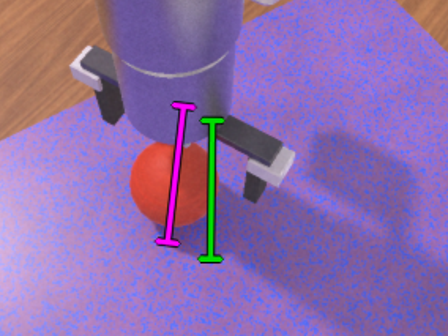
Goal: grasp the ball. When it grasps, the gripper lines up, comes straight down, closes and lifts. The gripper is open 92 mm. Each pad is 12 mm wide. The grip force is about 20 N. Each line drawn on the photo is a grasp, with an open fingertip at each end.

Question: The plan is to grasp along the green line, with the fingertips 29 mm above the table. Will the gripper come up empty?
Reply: Yes.
